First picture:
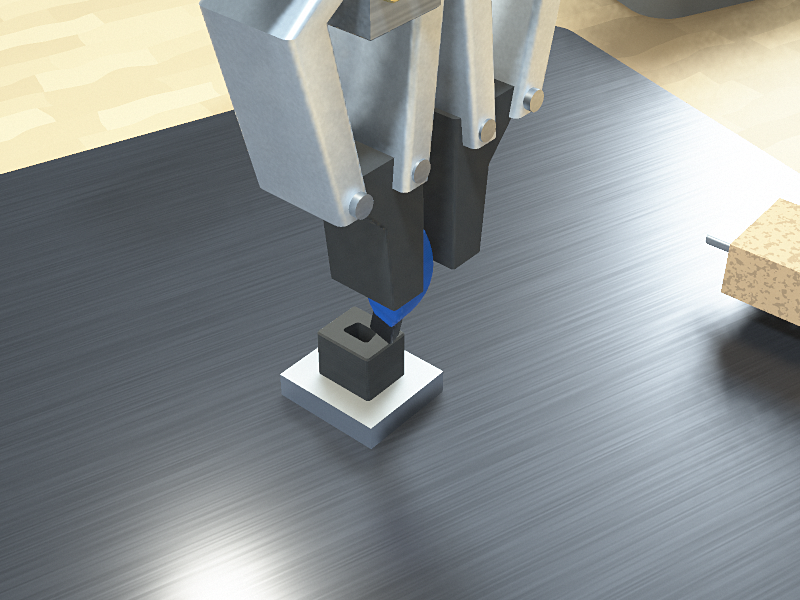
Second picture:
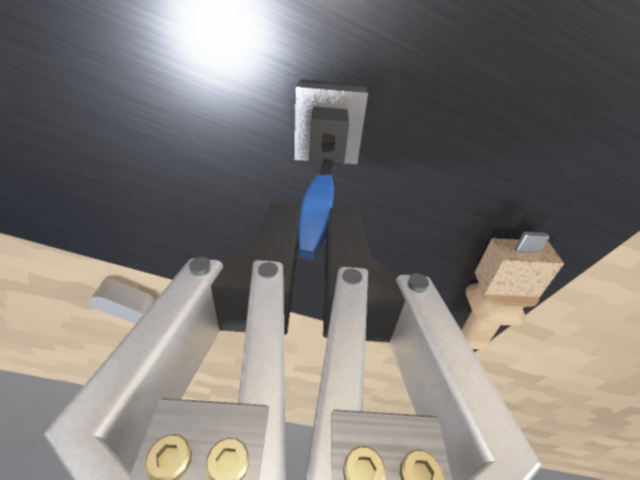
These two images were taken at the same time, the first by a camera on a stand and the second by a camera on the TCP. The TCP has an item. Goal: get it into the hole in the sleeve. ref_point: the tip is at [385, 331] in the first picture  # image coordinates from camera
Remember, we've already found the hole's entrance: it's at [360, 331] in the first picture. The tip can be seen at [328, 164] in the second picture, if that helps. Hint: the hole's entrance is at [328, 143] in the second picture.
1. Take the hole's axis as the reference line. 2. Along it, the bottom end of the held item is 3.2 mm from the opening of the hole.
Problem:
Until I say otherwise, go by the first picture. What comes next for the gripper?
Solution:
Tilt the item's rear end 7 degrees to the left and 18 degrees further from the camera, pivoting on its tip. Shift the item 5.3 mm to the left and 3.9 mm further from the camera. Then guide it straight in.
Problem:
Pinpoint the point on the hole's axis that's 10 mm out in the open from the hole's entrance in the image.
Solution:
[360, 295]
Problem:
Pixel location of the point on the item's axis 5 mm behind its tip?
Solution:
[388, 318]
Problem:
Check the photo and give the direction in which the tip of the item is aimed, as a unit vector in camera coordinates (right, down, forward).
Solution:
[-0.14, 0.56, 0.82]
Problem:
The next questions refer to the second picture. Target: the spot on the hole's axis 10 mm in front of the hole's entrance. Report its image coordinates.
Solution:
[327, 156]
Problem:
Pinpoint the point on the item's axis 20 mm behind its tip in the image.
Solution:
[317, 210]
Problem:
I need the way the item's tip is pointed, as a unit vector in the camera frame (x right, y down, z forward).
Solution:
[0.19, -0.84, 0.51]
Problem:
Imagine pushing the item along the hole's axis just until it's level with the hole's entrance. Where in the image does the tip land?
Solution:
[328, 160]
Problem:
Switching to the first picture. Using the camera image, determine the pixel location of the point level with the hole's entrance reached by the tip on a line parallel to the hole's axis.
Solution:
[385, 343]
